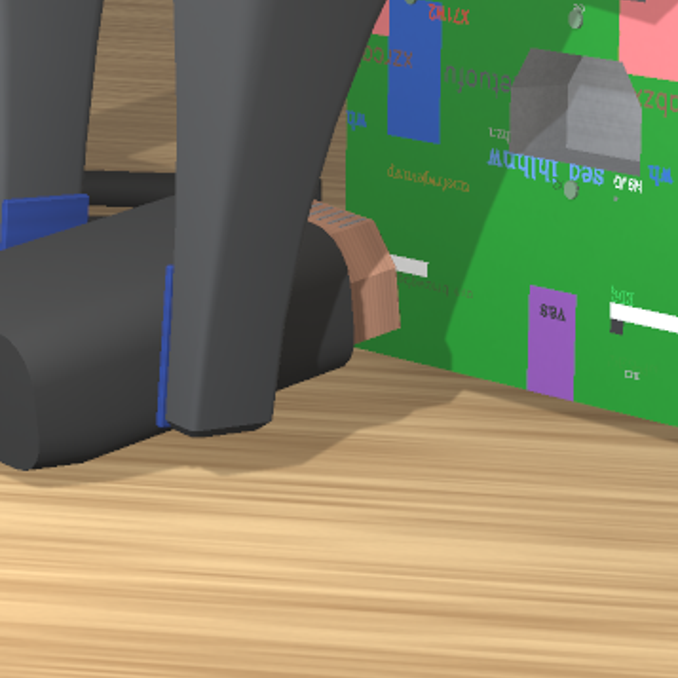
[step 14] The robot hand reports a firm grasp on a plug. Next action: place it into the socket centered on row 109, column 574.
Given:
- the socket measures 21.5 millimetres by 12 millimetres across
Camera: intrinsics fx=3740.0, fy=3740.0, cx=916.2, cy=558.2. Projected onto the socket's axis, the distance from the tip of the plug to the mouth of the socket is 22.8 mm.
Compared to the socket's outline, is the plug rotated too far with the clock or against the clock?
with

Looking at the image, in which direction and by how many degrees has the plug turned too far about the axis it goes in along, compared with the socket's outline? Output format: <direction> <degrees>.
clockwise 6

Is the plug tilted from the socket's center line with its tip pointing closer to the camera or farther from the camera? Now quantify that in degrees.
1° closer

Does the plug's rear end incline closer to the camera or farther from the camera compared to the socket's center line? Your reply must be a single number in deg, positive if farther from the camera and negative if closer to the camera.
1

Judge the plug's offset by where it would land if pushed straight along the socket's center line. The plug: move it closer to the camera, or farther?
Closer

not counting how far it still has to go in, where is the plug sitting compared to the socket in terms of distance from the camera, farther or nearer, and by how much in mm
farther, 15.0 mm

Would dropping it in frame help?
No

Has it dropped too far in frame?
Yes

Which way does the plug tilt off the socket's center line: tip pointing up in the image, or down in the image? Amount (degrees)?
11° up

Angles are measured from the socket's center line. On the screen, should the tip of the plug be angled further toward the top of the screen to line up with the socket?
No

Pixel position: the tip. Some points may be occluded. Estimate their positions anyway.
(335, 254)

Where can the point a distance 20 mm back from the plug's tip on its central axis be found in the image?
(185, 305)

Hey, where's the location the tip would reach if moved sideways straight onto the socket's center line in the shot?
(411, 120)

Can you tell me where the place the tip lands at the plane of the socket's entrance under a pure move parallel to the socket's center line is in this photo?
(497, 238)

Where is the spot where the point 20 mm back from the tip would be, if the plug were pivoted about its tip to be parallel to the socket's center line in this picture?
(181, 268)
